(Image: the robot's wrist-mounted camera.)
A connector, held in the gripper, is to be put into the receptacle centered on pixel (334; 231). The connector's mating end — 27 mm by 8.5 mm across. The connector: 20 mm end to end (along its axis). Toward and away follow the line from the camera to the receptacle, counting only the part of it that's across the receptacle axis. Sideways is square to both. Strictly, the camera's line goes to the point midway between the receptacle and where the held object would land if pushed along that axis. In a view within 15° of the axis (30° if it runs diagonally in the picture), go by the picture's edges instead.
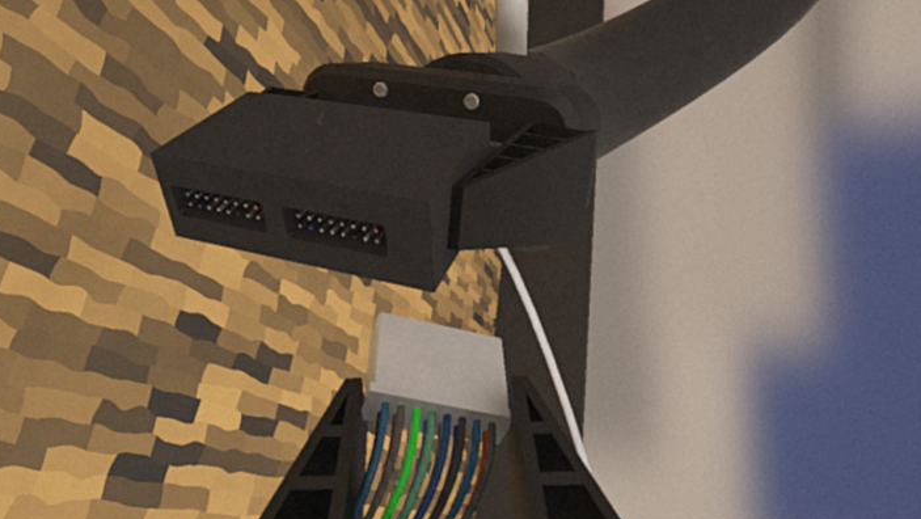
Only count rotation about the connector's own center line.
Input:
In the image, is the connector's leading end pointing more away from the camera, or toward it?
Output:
away
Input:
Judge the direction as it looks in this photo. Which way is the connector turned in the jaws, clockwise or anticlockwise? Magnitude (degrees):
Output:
clockwise, 19°
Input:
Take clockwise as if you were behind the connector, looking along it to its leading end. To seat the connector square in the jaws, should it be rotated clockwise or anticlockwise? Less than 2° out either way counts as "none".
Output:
anticlockwise
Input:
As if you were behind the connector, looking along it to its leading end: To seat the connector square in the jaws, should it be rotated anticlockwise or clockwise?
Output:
anticlockwise
